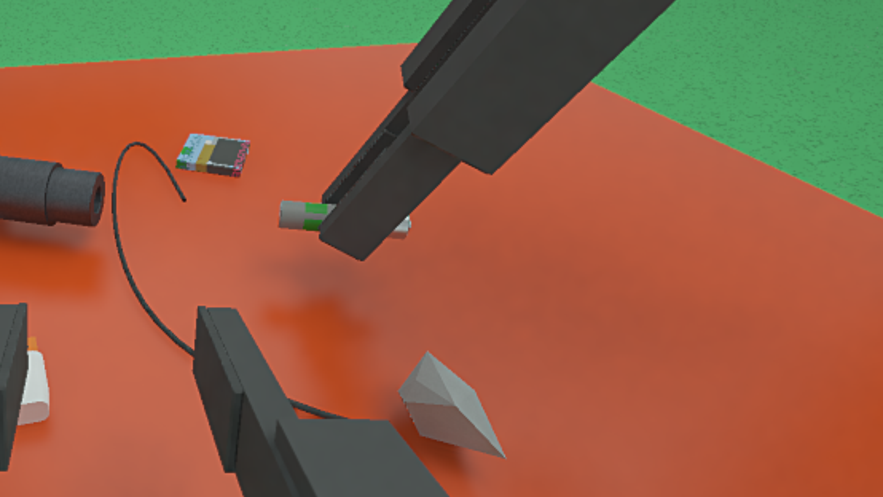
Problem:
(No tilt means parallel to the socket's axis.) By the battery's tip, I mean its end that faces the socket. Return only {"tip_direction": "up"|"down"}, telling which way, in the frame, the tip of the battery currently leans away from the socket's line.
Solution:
{"tip_direction": "down"}

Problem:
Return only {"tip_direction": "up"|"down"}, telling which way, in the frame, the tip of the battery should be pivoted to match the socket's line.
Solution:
{"tip_direction": "up"}

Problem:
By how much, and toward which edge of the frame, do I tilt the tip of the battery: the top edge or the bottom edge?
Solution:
2° toward the top edge

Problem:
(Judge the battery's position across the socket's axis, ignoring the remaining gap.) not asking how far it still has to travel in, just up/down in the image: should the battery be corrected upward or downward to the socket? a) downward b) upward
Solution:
a
